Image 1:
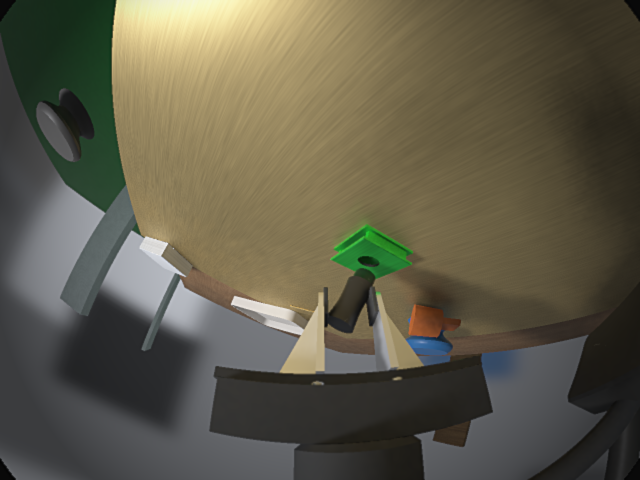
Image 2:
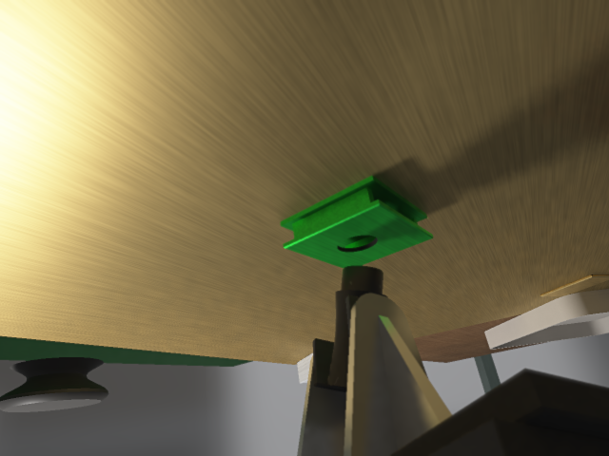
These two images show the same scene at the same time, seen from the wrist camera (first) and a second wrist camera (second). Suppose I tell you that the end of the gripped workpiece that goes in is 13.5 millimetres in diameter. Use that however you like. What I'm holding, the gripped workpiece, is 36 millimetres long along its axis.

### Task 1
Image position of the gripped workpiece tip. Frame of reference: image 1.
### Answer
(365, 275)
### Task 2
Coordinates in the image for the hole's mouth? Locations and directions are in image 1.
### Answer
(368, 261)
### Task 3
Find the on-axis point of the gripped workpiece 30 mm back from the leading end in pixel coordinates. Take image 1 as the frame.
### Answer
(344, 315)
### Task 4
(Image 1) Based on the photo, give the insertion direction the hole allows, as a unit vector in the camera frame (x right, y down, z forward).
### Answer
[0.28, -0.82, 0.50]
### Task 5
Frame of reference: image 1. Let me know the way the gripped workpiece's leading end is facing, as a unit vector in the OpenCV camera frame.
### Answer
[0.49, -0.65, 0.58]
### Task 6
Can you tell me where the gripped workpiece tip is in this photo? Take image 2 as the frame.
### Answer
(362, 270)
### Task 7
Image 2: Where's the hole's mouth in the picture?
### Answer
(357, 244)
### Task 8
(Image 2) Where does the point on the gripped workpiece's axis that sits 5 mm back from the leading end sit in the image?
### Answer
(361, 285)
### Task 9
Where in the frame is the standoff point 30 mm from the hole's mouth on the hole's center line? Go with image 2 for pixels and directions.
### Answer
(375, 331)
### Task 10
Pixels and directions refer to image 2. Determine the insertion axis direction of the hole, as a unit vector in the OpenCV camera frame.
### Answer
[-0.14, -0.89, 0.43]
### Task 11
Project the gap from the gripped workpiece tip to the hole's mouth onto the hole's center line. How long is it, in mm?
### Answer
10 mm
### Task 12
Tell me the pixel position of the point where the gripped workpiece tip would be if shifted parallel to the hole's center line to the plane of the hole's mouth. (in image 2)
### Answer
(357, 243)
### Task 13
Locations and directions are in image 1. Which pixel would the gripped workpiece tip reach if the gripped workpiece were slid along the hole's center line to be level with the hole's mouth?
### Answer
(368, 261)
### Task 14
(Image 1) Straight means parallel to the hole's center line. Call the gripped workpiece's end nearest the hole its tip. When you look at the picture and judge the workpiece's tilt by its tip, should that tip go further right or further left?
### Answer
The tip should go further left.
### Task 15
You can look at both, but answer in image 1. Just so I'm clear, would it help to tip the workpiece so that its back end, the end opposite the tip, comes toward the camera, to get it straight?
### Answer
No
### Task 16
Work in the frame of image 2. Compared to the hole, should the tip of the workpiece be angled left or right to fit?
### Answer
Left.
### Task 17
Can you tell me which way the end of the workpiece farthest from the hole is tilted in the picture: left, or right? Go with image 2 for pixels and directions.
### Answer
Left
